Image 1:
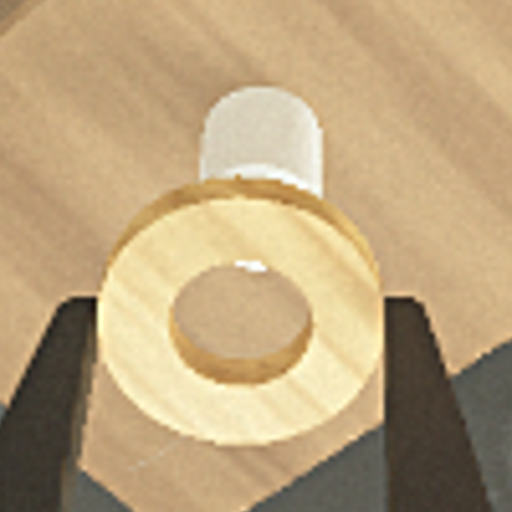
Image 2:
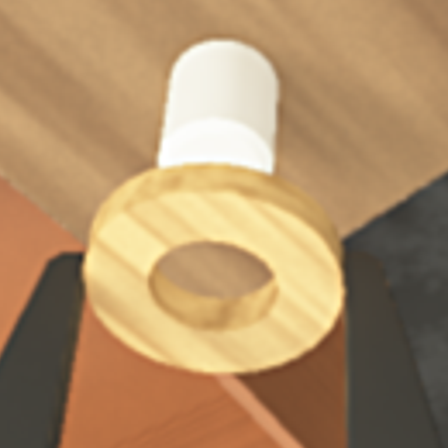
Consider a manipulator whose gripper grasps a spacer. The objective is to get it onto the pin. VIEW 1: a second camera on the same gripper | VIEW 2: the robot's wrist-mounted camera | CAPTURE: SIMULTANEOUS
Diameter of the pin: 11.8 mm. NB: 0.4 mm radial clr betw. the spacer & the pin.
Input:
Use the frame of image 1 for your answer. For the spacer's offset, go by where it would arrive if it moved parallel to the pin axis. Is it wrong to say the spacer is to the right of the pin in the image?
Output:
Yes

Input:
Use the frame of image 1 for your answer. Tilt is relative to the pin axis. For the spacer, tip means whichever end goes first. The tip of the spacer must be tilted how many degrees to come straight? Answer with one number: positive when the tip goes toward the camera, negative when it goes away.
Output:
+5°

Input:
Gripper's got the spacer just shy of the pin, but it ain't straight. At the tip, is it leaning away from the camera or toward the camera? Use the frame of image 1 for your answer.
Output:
Away
